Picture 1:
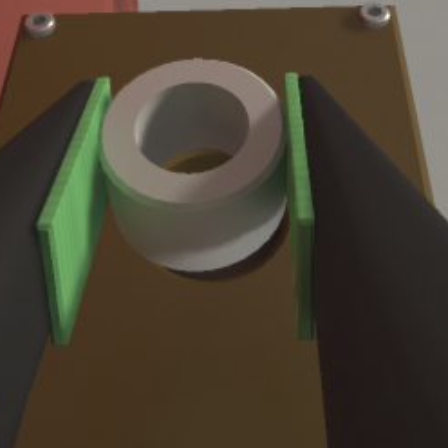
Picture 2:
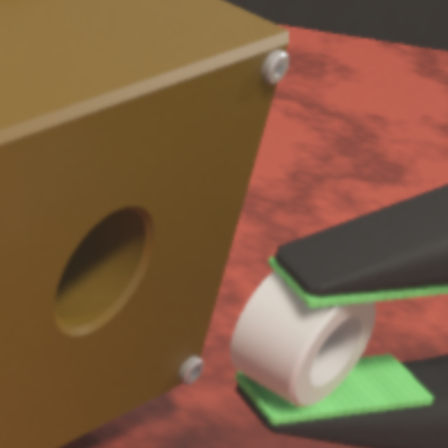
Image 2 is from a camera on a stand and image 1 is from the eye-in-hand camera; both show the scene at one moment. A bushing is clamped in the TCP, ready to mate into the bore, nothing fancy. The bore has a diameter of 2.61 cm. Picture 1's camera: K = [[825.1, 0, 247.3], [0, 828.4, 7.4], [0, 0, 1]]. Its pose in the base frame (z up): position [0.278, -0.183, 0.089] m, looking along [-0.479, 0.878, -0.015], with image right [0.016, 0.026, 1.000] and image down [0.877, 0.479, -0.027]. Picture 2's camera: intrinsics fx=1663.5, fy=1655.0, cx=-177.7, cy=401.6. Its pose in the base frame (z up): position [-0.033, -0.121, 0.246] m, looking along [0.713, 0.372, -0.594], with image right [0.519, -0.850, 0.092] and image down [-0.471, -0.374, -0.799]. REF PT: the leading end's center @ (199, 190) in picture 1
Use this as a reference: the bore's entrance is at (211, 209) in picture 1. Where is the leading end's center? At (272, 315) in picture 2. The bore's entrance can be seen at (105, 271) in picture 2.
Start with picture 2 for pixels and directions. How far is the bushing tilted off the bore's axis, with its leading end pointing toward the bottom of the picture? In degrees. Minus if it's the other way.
0
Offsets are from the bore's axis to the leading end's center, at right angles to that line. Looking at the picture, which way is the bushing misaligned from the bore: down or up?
Up
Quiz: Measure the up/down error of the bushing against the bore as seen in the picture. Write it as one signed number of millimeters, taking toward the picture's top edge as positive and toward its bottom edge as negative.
+9.2 mm
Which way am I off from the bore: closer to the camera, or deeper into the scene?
Deeper into the scene.
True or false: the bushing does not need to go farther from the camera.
True
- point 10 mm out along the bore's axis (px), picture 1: (208, 176)
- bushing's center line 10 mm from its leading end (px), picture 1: (194, 147)
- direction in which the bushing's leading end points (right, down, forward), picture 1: [0.03, 0.72, 0.69]
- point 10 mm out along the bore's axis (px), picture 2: (144, 295)
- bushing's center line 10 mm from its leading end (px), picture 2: (316, 340)
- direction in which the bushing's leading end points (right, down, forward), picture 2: [-0.65, -0.50, 0.57]
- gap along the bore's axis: 28.8 mm
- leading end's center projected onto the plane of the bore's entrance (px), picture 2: (156, 247)
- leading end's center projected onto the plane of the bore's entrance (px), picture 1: (212, 291)
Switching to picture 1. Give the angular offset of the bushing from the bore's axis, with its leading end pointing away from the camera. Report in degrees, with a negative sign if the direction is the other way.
0
